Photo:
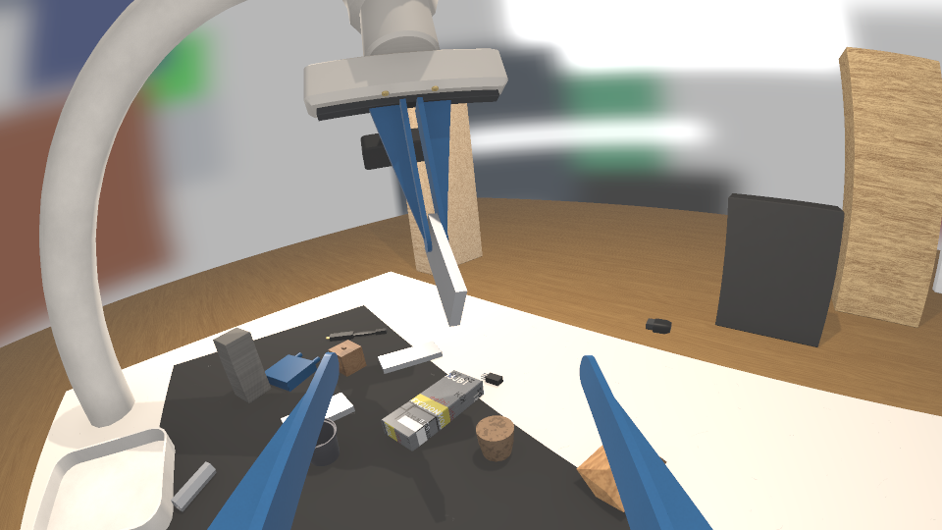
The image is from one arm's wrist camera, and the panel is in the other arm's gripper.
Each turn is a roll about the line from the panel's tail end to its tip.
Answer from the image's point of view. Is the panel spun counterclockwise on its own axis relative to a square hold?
No

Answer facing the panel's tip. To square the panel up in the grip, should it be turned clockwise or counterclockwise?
Counterclockwise

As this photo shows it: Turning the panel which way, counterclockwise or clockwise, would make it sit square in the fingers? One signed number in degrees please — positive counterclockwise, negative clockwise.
+7

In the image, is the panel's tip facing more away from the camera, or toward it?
Toward
